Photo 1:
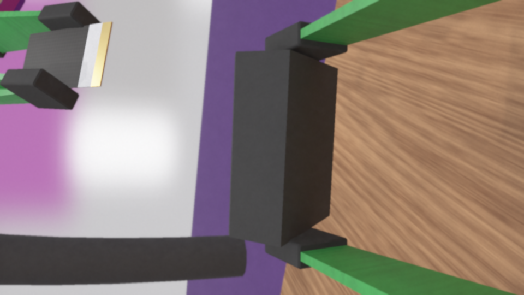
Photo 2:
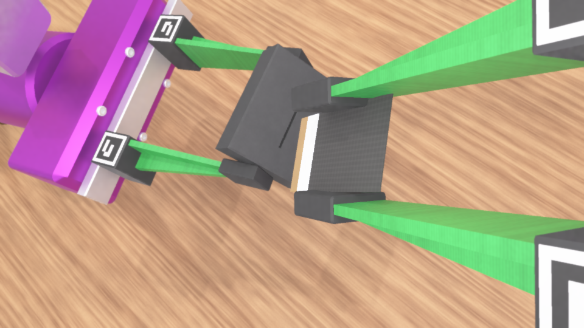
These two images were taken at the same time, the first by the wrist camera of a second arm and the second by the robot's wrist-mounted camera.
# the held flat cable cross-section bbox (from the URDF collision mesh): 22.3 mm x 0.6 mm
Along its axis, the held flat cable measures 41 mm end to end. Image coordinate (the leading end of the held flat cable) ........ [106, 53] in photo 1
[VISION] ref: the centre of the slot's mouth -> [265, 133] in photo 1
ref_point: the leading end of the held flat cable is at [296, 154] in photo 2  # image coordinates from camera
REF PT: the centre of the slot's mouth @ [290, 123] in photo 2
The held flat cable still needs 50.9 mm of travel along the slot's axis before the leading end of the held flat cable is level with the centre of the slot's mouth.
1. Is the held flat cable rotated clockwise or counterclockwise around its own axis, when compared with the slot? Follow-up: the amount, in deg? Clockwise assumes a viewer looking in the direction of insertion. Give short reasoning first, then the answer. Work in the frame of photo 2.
Across its tip, its midline runs from [291, 190] to [302, 119]
Matched to the slot, that would run from [283, 187] to [309, 123]
So it's rolled about 15° counterclockwise
=> 15° counterclockwise
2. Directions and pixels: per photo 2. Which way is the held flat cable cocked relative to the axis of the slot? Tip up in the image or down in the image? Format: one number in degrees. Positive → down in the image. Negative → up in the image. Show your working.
Tip at [296, 154]
30 mm back along its center line: [356, 145]
If it were straight, that would be at [357, 153]
The difference has a component of 7.7 px up in the image
At about 4.19 px/mm, that's 7.7 / 4.19 = 1.8 mm
Its tail end leans asin(1.8 / 30) = 3° that way, so its tip points down in the image
=> 3
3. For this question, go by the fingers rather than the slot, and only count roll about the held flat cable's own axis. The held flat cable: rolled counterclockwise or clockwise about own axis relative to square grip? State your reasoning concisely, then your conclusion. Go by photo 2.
Across its tip, its midline runs from [291, 190] to [302, 119]
Square in the fingers, that would run from [298, 190] to [294, 118]
So it's rolled about 14° clockwise
=> clockwise
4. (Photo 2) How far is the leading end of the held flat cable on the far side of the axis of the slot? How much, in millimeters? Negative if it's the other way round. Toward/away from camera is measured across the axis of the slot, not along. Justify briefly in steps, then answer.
Photo 2: tip at [296, 154], slot at [290, 123]
Photo 1: tip at [106, 53], slot at [265, 133]
Let g be the gap along the axis, d the offset away from photo 2's camera, and s the offset downward in photo 2
s ≈ 10.9 mm
In photo 2 it looks 0.4 mm out along the axis: 0.47 g + 0.88 d - 0.05 s = 0.4
In photo 1 it looks 53.3 mm out along the axis: 0.89 g - 0.39 d - 0.22 s = 53.3
Solving: g = 51.1 mm, d = -26.2 mm
=> -26.2
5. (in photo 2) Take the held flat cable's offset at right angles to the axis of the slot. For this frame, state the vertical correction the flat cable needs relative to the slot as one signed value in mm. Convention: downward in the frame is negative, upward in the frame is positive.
+10.9 mm
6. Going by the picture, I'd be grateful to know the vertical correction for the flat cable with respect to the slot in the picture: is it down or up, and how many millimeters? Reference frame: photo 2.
Up, 10.9 mm
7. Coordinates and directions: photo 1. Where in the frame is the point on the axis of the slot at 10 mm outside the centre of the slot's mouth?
[237, 132]
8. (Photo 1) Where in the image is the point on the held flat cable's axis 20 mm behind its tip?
[63, 58]
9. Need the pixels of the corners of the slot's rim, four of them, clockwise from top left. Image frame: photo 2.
[300, 100], [302, 101], [280, 148], [279, 147]
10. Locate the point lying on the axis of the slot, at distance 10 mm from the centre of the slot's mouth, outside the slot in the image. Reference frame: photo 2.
[302, 122]
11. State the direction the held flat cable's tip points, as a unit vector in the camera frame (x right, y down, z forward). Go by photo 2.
[-0.47, 0.05, 0.88]
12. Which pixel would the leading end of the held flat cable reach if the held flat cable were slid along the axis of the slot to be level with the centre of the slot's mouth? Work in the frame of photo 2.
[235, 156]
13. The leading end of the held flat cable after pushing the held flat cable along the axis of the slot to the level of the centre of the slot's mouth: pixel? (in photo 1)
[241, 48]
